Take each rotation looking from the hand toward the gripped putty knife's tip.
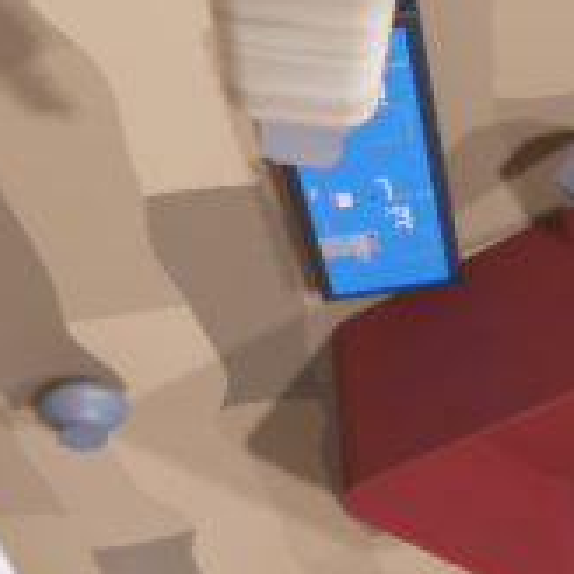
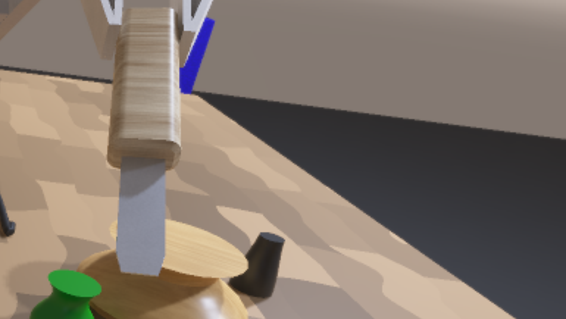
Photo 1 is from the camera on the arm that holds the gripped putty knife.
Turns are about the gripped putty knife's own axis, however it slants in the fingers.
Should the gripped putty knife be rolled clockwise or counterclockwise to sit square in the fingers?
counterclockwise
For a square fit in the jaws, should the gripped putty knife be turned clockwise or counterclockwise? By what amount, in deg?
counterclockwise, 6 degrees
